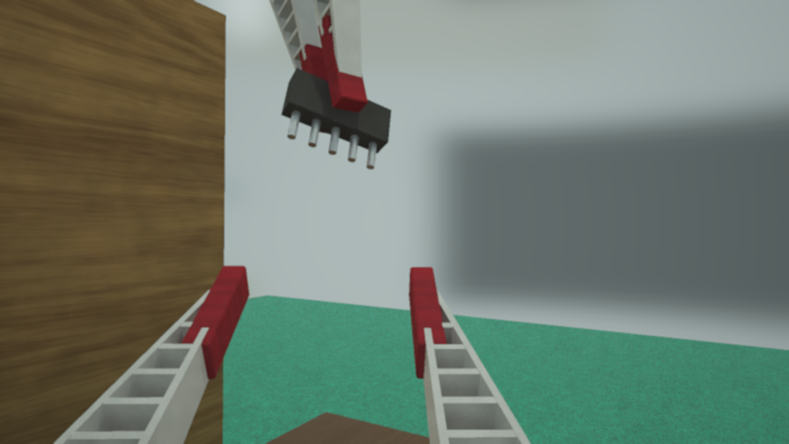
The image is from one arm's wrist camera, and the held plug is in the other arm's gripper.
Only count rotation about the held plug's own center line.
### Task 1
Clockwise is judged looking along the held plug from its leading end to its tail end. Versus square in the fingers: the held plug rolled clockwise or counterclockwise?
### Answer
Counterclockwise
